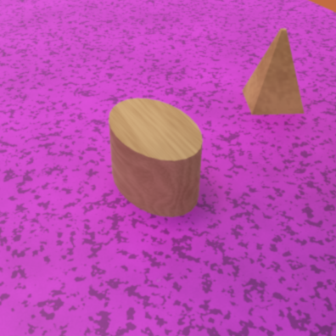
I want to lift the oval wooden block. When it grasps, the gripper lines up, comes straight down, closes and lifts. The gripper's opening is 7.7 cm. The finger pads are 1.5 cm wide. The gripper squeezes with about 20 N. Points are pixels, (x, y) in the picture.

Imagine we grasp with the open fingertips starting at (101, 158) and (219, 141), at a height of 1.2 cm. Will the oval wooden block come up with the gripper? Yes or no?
Yes
